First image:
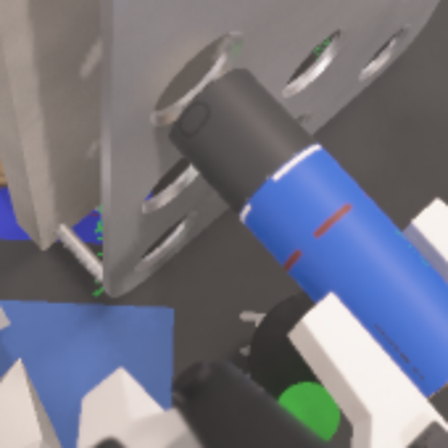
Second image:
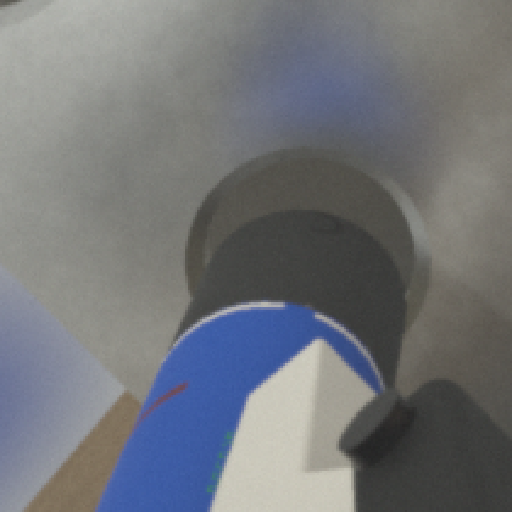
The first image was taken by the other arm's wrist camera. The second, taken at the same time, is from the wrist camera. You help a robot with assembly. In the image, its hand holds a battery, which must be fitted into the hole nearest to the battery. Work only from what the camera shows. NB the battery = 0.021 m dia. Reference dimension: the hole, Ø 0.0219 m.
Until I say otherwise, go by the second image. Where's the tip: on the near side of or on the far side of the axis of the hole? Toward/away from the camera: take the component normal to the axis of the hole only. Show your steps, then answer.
The second image: tip at [303, 306], hole at [308, 264]
The first image: tip at [208, 104], hole at [198, 79]
Let g be the gap along the axis, d the offset away from the second image's camera, and s the offset to the right in the second image
s ≈ 0.5 mm
In the second image it looks 4.1 mm out along the axis: 0.39 g + 0.92 d = 4.1
In the first image it looks 4.8 mm out along the axis: 0.96 g + 0.05 d + 0.29 s = 4.8
Solving: g = 4.7 mm, d = 2.5 mm
Answer: Far side
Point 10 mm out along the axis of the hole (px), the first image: [234, 113]
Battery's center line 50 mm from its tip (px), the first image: [381, 293]
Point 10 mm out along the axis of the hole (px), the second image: [298, 304]
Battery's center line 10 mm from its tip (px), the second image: [288, 352]
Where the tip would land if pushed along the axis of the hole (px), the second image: [307, 287]
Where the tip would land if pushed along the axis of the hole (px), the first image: [191, 88]

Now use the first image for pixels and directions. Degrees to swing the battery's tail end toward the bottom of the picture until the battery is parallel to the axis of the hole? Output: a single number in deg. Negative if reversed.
-2
